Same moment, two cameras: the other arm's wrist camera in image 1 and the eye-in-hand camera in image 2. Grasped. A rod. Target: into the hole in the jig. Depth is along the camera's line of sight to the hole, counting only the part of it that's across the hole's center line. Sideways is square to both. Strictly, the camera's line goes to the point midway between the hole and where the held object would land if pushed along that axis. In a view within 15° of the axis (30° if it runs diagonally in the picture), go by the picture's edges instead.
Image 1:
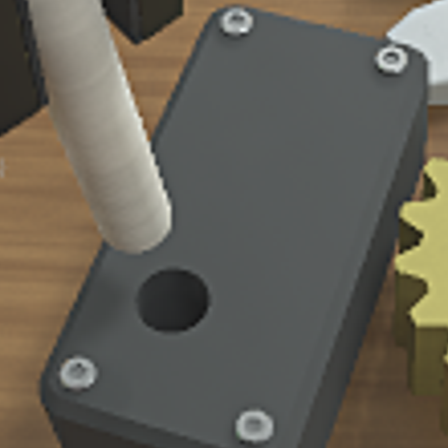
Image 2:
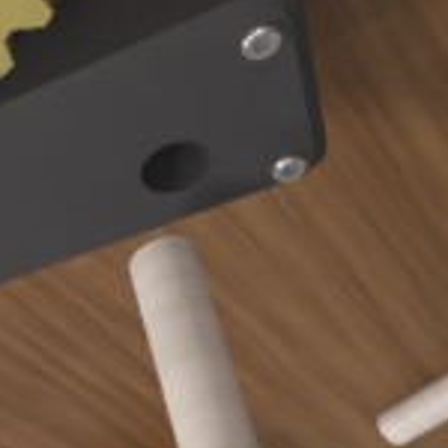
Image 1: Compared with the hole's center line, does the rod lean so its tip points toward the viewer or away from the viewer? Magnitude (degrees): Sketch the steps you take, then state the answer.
Tip at (135, 218)
30 mm back along its center line: (88, 98)
If it were straight, that would be at (103, 82)
The difference has a component of 11.8 px toward the viewer
At about 7.0 px/mm, that's 11.8 / 7.0 = 1.7 mm
Its rear end leans asin(1.7 / 30) = 3° that way, so its tip points away from the viewer
=> away, 3 degrees

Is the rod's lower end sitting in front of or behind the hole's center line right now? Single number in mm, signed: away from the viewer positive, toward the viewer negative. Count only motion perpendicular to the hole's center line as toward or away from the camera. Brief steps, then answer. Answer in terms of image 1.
Image 1: tip at (135, 218), hole at (172, 300)
Image 2: tip at (162, 259), hole at (175, 168)
Let g be the gap along the axis, d the offset away from image 1's camera, and s the offset to the right in image 1
s ≈ -2.4 mm
In image 1 it looks 11.4 mm out along the axis: 0.48 g + 0.87 d + 0.01 s = 11.4
In image 2 it looks 12.1 mm out along the axis: 0.73 g + 0.43 d - 0.54 s = 12.1
Solving: g = 10.5 mm, d = 7.4 mm
=> 7.4

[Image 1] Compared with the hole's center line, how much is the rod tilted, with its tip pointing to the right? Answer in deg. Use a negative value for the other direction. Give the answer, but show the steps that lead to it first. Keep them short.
Tip at (135, 218)
30 mm back along its center line: (88, 98)
If it were straight, that would be at (103, 82)
The difference has a component of 18.3 px to the left
At about 8.78 px/mm, that's 18.3 / 8.78 = 2.1 mm
Its rear end leans asin(2.1 / 30) = 4° that way, so its tip points to the right
=> 4
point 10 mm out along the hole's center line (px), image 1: (164, 263)
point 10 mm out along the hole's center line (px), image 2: (185, 220)
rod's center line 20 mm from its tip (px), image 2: (194, 369)
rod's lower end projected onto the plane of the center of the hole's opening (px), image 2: (152, 205)
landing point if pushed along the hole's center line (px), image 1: (144, 259)

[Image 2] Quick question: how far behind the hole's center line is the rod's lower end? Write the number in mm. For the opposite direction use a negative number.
6.3

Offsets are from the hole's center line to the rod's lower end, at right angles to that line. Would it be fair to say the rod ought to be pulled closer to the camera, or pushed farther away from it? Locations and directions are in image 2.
pulled
